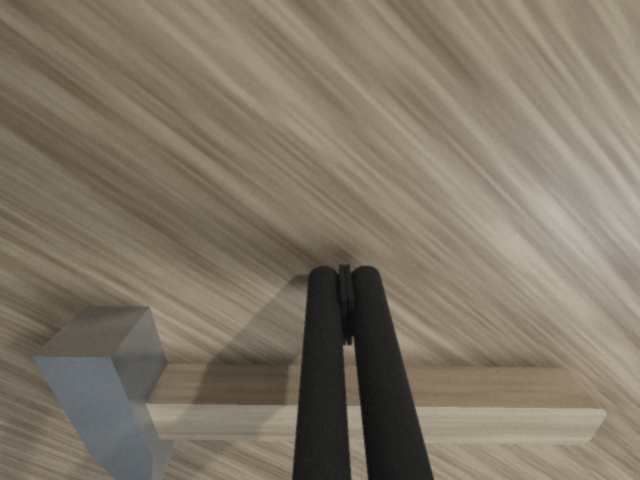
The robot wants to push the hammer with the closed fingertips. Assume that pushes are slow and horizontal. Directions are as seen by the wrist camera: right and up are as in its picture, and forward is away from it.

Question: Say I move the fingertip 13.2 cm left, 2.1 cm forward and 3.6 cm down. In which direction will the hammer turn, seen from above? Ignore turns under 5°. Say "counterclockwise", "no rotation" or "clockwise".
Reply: counterclockwise

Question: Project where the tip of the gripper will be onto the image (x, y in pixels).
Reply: (2, 370)
